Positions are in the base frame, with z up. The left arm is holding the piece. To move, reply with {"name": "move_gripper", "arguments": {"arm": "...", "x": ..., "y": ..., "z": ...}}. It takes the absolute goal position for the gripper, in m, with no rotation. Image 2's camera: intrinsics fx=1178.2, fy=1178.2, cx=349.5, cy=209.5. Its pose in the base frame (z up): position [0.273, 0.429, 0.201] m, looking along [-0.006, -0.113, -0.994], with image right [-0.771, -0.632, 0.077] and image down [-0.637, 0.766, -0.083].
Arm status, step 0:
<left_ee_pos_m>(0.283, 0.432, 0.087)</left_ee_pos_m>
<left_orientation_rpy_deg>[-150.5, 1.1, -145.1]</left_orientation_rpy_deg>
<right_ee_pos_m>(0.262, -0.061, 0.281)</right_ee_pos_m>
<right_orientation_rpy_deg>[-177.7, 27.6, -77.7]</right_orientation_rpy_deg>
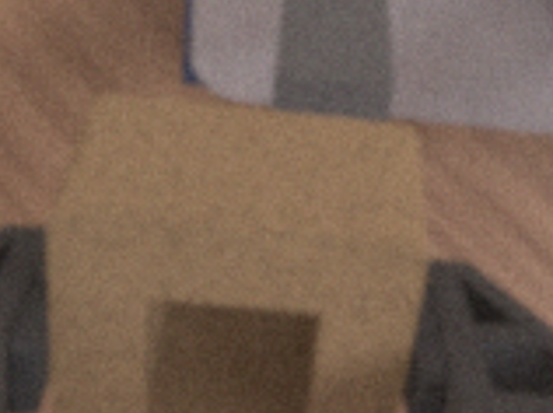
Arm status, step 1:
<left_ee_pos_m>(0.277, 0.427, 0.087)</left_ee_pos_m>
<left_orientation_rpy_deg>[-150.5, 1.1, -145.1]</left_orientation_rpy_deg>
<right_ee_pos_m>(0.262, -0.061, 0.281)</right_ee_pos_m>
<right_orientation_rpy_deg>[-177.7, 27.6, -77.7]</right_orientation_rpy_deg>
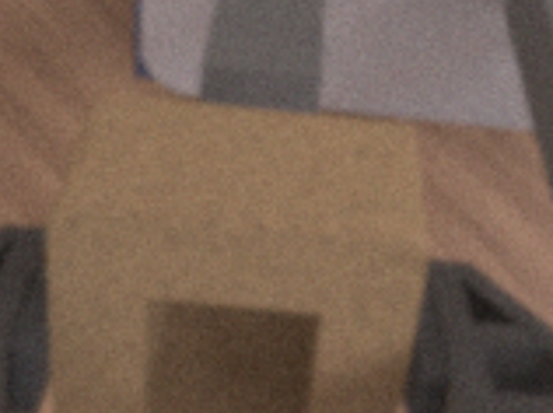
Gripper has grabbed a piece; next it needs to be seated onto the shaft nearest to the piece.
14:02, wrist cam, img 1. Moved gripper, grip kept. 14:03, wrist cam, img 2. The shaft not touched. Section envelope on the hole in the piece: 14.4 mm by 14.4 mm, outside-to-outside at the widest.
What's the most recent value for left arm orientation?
[-150.5, 1.1, -145.1]
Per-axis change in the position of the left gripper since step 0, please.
(-0.006, -0.005, 0.000)
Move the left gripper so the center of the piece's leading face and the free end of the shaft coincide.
{"name": "move_gripper", "arguments": {"arm": "left", "x": 0.285, "y": 0.415, "z": 0.069}}
